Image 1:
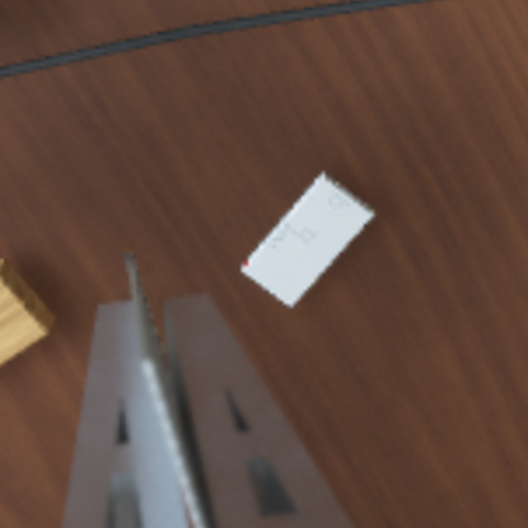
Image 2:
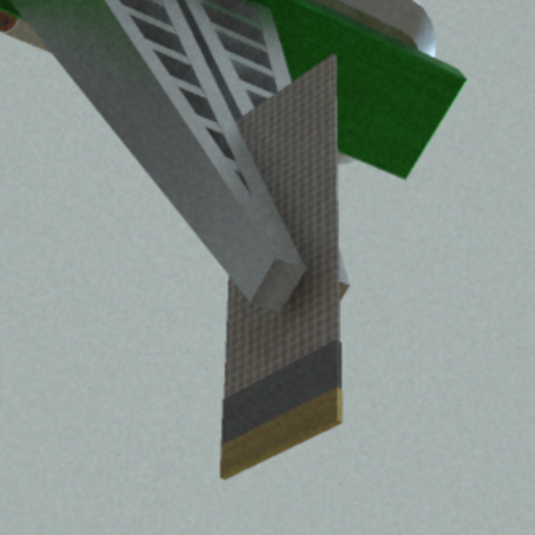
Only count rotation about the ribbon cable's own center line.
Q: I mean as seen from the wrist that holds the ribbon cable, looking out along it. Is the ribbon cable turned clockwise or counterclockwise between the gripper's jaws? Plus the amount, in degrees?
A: counterclockwise, 12.9°
